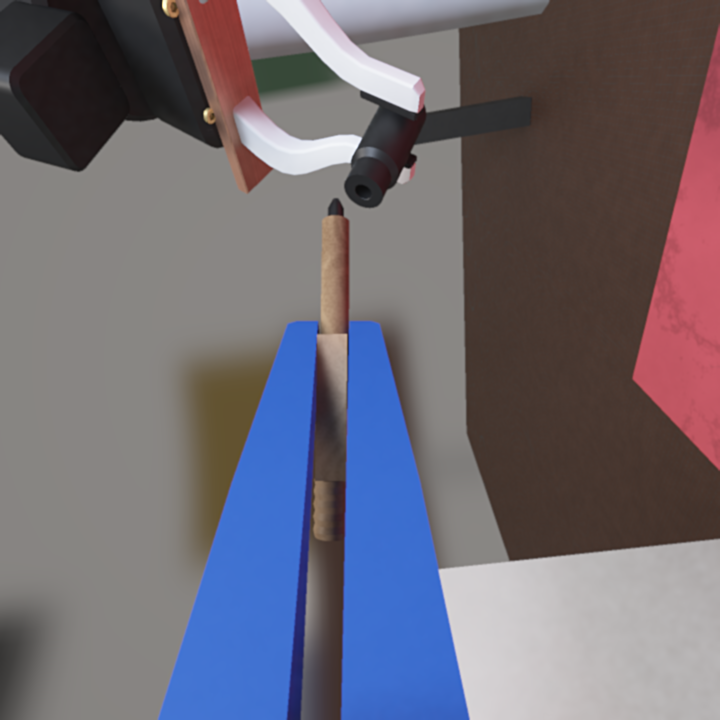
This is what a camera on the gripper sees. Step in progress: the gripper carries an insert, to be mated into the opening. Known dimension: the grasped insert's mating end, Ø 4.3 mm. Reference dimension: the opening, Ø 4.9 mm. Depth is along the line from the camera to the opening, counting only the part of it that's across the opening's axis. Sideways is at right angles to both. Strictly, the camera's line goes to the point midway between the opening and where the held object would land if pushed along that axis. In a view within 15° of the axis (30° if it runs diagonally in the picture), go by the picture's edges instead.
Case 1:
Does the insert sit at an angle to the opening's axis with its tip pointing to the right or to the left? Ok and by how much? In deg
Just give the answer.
Left, 25°

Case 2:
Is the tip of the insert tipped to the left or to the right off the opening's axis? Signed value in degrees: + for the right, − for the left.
-25

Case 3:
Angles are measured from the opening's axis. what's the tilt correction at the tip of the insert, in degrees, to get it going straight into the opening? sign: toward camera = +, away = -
-9°

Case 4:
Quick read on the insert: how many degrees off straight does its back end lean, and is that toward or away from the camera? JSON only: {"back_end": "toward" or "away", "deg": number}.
{"back_end": "away", "deg": 9}

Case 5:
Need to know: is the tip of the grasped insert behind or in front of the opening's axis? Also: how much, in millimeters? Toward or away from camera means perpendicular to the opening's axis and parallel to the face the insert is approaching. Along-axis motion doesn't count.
In front, 1.1 mm

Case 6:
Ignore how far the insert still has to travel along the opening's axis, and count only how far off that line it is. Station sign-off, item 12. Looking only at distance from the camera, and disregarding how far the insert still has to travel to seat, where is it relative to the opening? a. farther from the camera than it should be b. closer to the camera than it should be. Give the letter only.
b
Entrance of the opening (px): [363, 192]
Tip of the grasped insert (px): [336, 199]
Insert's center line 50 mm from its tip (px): [334, 392]
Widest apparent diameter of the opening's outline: 18 px
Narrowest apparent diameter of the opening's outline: 13 px
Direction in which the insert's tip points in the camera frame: [0.00, -0.99, 0.13]
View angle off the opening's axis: 48°
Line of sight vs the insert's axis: 62°
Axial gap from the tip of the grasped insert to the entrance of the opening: 7.8 mm
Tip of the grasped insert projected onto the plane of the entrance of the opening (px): [347, 178]
